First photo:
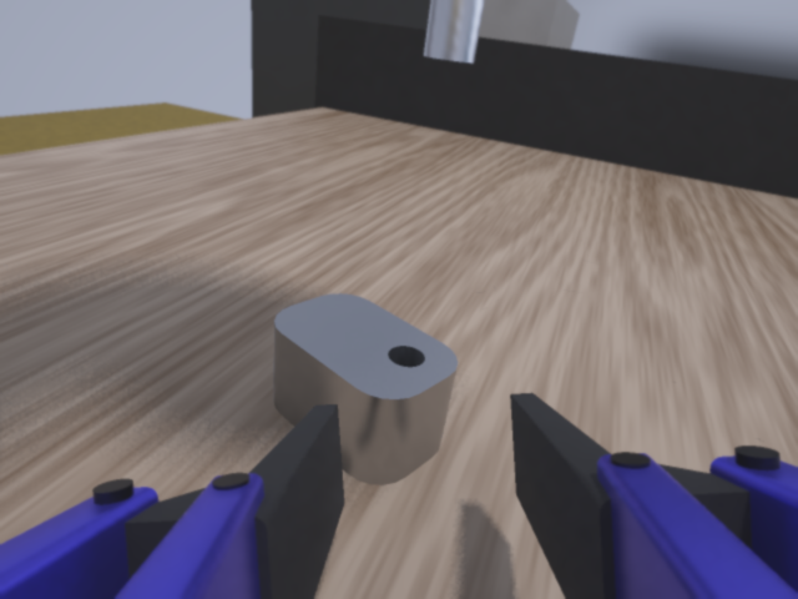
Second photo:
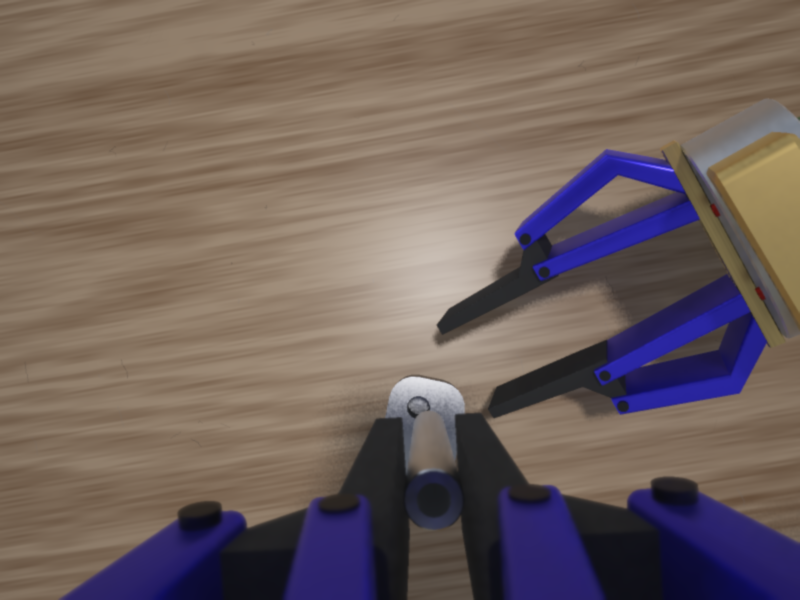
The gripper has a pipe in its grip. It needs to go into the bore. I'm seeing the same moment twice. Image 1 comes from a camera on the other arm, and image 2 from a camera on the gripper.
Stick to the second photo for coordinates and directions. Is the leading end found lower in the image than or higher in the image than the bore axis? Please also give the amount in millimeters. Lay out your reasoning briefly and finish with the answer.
Leading end at (429, 426), bore at (418, 407)
Gap along the axis ≈ 74.9 mm
Pushed straight in, it lands at (427, 404)
Its miss has a component of 2.7 px toward the top of the picture
Scale that way ≈ 2.25 px/mm
Offset = 2.7 / 2.25 = 1.2 mm
So: 1.2 mm higher
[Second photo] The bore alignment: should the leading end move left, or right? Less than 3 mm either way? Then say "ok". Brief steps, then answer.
Leading end at (429, 426), bore at (418, 407)
Gap along the axis ≈ 74.9 mm
Pushed straight in, it lands at (427, 404)
Its miss has a component of 9.2 px right
Scale that way ≈ 2.23 px/mm
Offset = 9.2 / 2.23 = 4.1 mm
So: Left
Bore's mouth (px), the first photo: (406, 356)
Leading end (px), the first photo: (448, 59)
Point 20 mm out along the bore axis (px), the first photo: (416, 292)
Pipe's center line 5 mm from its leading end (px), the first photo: (453, 31)
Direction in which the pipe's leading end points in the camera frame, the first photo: [-0.12, 0.88, 0.46]
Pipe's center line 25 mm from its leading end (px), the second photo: (429, 438)
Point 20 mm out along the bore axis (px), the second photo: (418, 412)
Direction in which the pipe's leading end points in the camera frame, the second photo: [0.04, 0.08, 1.00]
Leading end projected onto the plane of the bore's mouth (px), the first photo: (402, 364)
